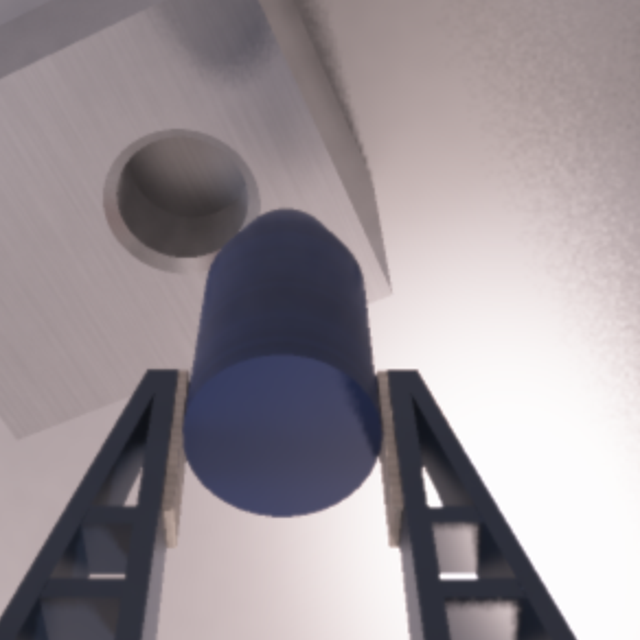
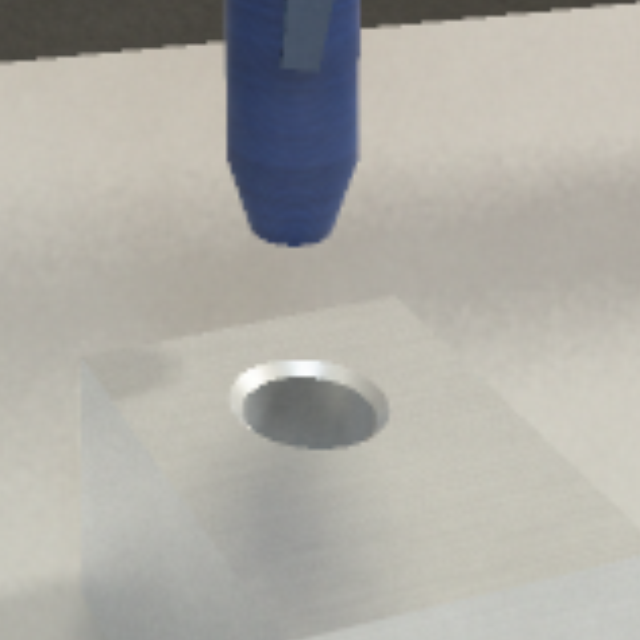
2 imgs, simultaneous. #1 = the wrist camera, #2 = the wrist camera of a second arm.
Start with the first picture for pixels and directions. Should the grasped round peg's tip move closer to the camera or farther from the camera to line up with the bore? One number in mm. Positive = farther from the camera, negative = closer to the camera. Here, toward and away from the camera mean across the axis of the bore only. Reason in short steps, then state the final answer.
The first picture: leading end at [286, 253], bore at [181, 204]
The second picture: leading end at [291, 225], bore at [309, 402]
Let g be the gap along the axis, d the offset away from the first picture's camera, and s the offset to the right in the first picture
s ≈ 16.6 mm
In the first picture it looks 3.8 mm out along the axis: 0.42 g + 0.9 d - 0.1 s = 3.8
In the second picture it looks 28.4 mm out along the axis: 0.84 g - 0.02 d + 0.54 s = 28.4
Solving: g = 23.0 mm, d = -4.7 mm
Answer: 4.7
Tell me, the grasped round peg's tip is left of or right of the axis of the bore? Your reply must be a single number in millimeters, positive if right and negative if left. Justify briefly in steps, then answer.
Leading end at [286, 253], bore at [181, 204]
Gap along the axis ≈ 23.0 mm
Pushed straight in, it lands at [285, 188]
Its miss has a component of 101.9 px right
Scale that way ≈ 6.15 px/mm
Offset = 101.9 / 6.15 = 16.6 mm
Answer: 16.6
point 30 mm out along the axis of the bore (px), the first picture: [164, 293]
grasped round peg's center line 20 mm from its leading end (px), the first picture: [284, 320]
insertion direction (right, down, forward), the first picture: [0.00, -0.55, 0.83]
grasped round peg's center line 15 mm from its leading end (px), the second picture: [291, 145]
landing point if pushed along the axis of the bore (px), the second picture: [287, 346]
